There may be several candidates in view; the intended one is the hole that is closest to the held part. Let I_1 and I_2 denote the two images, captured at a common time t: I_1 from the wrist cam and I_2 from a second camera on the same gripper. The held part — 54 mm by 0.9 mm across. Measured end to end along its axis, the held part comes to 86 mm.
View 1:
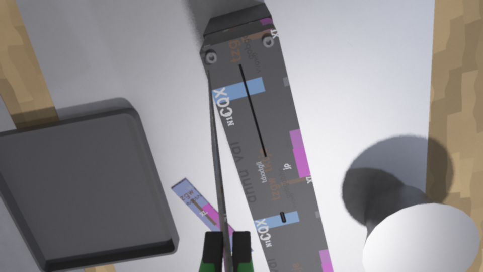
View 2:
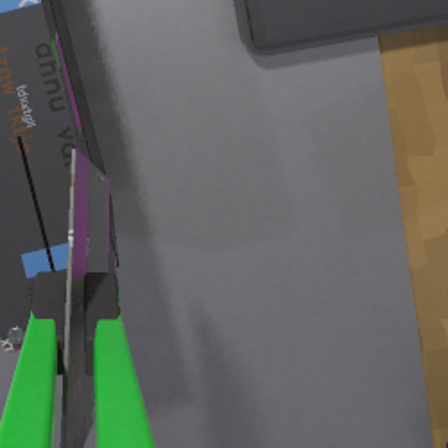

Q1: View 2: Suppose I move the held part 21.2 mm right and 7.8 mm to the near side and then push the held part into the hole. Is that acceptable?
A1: No. That move goes the wrong way. Swing the held part's rear end 7.3° right and 25.1° to the far side, pivoting on its tip. Turn it 15.0° counterclockwise, as seen from its rear end. Shift the held part 21.2 mm left and 7.8 mm to the near side. Then slide it straight in.

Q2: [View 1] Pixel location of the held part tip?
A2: (210, 113)

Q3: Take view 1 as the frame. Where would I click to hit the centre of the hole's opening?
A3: (253, 112)

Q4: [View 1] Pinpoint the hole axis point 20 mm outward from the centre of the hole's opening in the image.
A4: (254, 128)

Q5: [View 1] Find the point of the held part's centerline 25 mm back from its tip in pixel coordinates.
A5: (215, 155)

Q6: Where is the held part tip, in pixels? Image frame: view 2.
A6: (106, 278)

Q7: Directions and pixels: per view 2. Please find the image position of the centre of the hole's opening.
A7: (39, 217)

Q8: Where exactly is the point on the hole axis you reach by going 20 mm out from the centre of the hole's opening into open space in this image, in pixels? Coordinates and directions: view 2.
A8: (35, 248)

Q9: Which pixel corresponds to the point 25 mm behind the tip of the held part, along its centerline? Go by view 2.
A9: (99, 284)

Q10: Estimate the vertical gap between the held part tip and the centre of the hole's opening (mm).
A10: 21.2

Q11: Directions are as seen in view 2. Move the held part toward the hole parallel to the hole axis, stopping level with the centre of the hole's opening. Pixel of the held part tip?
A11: (104, 243)

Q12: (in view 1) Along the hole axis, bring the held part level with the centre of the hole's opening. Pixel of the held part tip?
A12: (213, 98)
